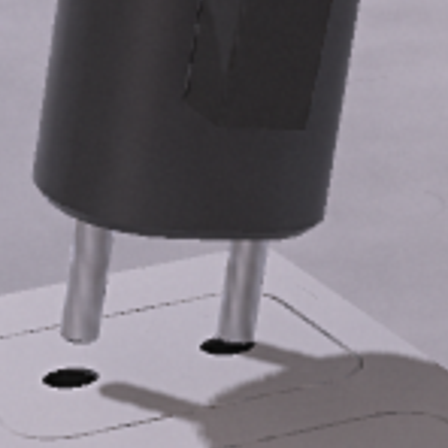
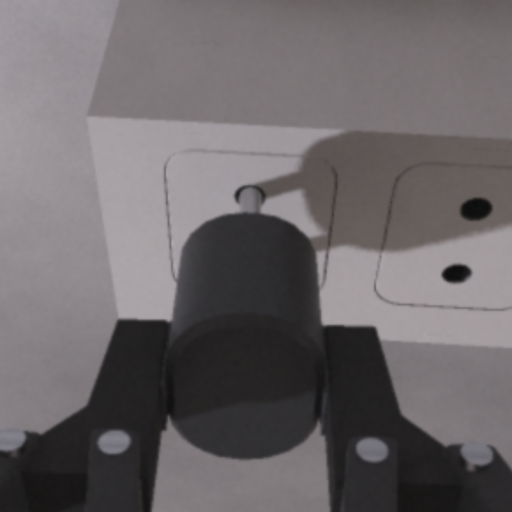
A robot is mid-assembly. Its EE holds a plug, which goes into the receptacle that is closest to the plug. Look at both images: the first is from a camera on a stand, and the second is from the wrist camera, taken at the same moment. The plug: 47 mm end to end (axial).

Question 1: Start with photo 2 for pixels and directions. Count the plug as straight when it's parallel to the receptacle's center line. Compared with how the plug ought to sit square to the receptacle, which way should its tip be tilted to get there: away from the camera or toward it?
Toward it
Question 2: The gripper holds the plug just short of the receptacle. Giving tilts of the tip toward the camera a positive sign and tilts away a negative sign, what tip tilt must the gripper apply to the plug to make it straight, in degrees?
+12°
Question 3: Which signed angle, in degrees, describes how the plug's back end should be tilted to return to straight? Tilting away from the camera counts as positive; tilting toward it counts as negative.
+12°
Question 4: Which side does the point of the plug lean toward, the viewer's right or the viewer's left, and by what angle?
The viewer's left, 2°
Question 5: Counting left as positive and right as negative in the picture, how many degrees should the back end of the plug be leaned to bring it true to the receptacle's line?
2°
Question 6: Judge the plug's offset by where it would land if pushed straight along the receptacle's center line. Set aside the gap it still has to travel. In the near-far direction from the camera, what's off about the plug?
It's too near the camera.
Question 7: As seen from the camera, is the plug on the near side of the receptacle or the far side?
near
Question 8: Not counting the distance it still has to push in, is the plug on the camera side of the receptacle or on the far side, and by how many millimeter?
On the camera side, 1.0 mm.
